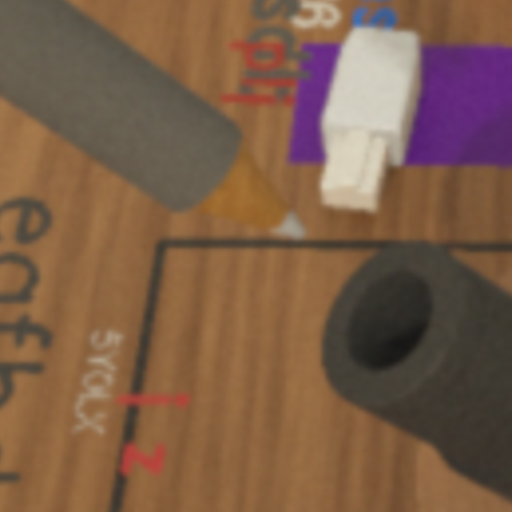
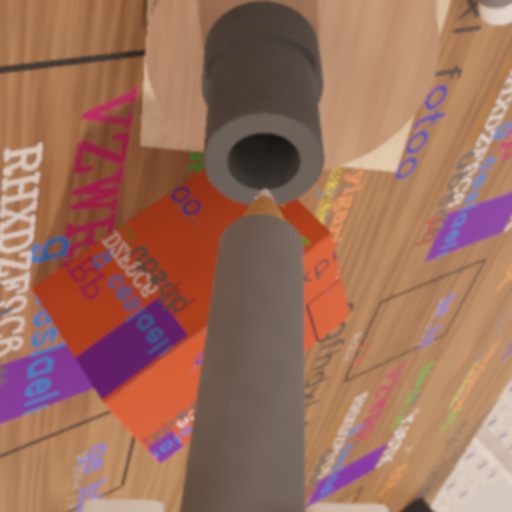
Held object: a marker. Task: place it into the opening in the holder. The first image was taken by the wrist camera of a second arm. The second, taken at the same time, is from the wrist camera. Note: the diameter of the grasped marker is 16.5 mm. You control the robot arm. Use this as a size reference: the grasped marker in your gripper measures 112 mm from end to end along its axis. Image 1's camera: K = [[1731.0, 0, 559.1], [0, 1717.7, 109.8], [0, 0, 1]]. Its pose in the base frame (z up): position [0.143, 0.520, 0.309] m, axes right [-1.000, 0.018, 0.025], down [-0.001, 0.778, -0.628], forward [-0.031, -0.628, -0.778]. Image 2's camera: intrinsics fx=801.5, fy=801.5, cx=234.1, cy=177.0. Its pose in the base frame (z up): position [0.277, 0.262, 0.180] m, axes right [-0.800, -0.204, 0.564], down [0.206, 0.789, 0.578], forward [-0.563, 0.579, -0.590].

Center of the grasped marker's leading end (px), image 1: [301, 234]
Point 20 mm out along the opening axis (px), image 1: [308, 271]
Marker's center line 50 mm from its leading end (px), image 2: [253, 355]
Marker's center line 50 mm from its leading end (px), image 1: [50, 59]
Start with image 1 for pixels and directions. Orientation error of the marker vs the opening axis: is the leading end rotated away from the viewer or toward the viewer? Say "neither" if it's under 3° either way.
Toward
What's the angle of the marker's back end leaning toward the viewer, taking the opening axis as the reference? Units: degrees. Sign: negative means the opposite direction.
-8.8
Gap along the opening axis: 2.00 cm
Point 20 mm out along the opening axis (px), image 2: [264, 218]
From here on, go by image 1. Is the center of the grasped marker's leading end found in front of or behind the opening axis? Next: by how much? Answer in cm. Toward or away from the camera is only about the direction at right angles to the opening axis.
Behind, 0.64 cm
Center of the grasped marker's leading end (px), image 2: [265, 192]
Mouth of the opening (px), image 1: [389, 320]
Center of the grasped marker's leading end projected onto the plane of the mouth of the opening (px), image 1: [381, 283]
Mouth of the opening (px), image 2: [263, 162]
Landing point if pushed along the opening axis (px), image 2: [263, 136]
